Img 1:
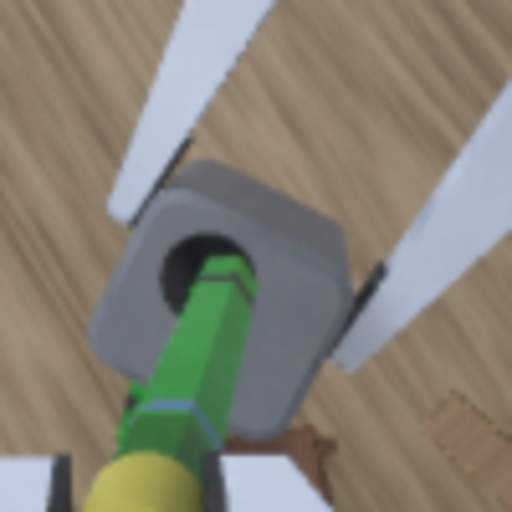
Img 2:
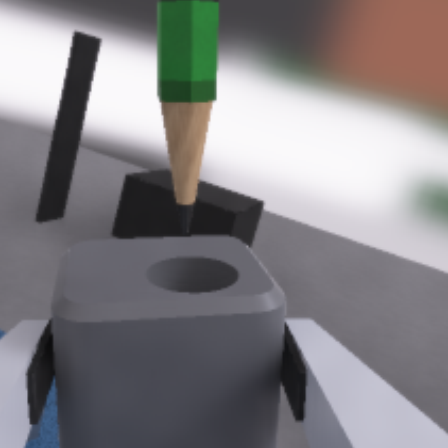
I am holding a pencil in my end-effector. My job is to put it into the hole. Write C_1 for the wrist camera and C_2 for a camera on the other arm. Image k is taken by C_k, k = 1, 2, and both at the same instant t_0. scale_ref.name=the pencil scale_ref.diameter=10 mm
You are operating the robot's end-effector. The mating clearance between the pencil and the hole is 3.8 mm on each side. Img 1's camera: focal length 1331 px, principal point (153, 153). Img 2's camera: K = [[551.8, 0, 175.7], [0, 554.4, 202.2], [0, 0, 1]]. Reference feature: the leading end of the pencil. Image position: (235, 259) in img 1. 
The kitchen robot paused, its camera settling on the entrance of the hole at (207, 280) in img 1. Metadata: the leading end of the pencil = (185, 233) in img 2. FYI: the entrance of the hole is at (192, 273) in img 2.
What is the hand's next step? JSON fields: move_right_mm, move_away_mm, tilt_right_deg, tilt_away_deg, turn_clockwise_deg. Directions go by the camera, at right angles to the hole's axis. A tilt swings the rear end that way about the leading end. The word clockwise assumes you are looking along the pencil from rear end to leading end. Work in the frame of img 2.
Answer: {"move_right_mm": 1.3, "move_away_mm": 8.0, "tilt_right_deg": 0, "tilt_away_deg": 0, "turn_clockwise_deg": 0}
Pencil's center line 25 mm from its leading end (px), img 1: (226, 287)
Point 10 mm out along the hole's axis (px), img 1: (202, 290)
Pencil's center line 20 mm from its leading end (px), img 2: (186, 114)
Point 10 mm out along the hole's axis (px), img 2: (192, 222)
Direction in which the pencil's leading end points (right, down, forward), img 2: [0.00, 0.96, 0.26]
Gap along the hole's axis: 10.4 mm
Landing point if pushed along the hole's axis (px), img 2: (184, 290)
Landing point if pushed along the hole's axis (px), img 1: (239, 249)
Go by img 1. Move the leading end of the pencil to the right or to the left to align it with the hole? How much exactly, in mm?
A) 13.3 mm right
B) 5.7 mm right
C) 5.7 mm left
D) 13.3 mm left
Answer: C
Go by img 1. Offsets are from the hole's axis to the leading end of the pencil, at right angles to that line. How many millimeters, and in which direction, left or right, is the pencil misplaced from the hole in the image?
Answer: 5.7 mm, right
